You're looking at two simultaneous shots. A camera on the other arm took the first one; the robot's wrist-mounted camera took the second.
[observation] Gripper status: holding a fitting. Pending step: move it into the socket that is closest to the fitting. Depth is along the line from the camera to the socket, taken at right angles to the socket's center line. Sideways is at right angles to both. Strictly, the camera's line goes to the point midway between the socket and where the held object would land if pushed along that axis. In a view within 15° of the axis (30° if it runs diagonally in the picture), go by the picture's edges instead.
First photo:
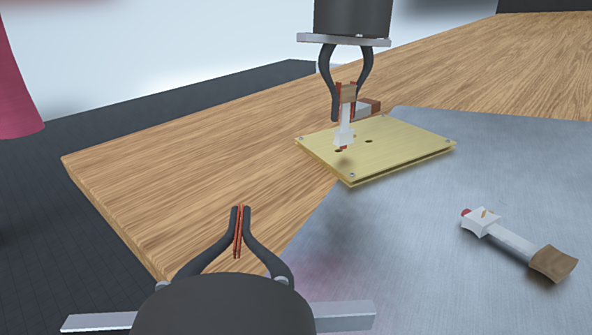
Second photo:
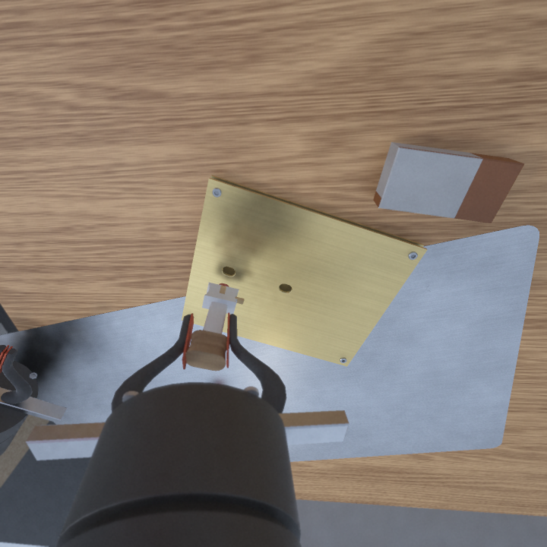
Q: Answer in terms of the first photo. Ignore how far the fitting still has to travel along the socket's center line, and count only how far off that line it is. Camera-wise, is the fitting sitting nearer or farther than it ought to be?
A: nearer
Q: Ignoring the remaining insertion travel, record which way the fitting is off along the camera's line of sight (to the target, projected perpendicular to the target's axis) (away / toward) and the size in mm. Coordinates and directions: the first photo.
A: Toward, 6.4 mm
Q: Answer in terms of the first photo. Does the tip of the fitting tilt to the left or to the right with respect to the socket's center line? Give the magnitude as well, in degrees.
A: 3° left
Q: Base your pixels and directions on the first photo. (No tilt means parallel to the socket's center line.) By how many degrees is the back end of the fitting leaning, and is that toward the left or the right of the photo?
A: 3°, toward the right.
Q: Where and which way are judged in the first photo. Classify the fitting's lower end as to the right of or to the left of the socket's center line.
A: Right
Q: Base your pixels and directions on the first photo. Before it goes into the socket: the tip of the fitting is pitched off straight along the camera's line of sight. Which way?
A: Toward the lens
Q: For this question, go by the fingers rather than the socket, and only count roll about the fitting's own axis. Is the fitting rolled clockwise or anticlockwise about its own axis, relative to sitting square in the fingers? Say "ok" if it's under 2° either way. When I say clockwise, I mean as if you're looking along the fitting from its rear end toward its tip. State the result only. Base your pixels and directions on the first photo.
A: Clockwise
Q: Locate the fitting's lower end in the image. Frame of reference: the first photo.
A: (343, 148)
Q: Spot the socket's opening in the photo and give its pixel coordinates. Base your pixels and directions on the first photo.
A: (338, 150)
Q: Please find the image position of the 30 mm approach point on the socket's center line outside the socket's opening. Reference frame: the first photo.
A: (338, 120)
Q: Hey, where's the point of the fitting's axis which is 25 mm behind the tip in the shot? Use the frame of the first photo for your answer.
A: (344, 121)
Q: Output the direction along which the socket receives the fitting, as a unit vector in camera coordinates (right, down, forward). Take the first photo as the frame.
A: [0.07, 0.87, 0.49]
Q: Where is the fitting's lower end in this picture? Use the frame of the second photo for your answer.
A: (223, 286)
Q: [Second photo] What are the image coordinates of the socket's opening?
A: (228, 271)
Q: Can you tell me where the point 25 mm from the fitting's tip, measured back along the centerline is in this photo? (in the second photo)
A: (216, 314)
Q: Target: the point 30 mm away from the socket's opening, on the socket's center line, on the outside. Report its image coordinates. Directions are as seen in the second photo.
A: (217, 302)
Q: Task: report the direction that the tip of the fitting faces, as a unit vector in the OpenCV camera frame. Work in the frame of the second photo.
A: [0.03, -0.55, 0.84]
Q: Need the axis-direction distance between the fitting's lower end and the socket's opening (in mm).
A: 5.5
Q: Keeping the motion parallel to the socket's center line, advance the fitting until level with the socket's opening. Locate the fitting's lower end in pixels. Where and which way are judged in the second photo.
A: (225, 281)
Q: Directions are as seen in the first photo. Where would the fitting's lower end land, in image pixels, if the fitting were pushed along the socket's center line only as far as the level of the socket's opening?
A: (343, 153)
